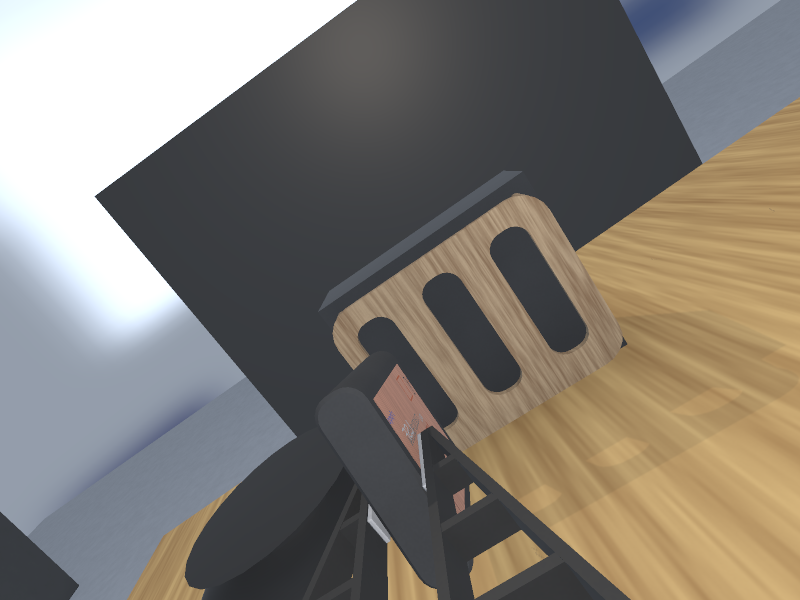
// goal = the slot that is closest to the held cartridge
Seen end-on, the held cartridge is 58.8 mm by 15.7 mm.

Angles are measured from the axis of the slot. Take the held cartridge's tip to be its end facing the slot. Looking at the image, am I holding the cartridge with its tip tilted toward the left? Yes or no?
No

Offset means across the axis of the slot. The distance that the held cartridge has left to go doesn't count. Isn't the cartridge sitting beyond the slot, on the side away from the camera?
Yes

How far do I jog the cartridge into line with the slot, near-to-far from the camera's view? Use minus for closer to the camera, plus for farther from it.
-5.3 mm

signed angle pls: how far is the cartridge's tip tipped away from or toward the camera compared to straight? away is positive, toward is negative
+12.3°

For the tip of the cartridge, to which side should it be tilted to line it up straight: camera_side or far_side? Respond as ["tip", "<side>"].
["tip", "camera_side"]
